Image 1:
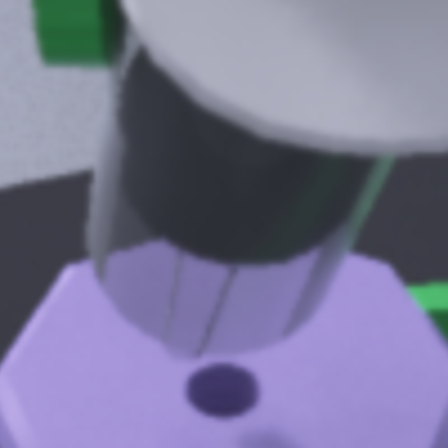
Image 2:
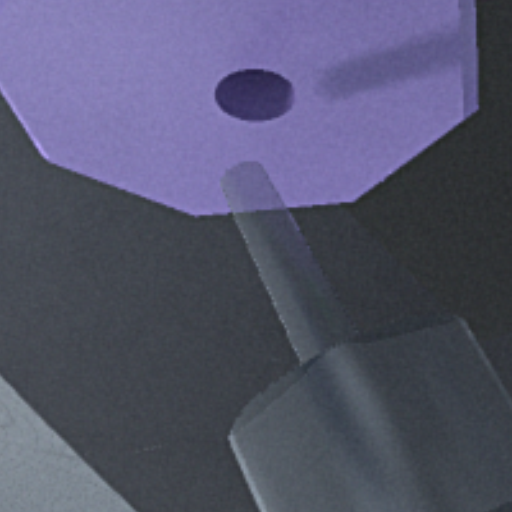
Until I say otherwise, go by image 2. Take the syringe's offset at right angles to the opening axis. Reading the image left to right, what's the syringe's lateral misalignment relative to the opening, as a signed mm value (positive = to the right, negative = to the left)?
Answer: -1.0 mm
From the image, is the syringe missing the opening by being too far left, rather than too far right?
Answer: Yes
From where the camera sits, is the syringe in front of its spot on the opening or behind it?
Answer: behind
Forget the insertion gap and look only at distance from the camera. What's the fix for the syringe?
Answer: Move it toward the camera.
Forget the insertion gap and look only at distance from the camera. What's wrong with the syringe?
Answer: Too far from the camera.
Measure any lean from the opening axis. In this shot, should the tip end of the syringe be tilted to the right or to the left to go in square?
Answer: It should be tilted to the right.
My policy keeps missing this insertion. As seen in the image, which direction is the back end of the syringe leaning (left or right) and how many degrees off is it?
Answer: Right, 24 degrees
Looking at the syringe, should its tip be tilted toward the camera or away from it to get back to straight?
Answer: toward
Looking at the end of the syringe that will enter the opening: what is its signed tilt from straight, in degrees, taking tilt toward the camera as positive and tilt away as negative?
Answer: -3°
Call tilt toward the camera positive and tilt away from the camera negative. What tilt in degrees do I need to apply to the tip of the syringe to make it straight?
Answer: +3°
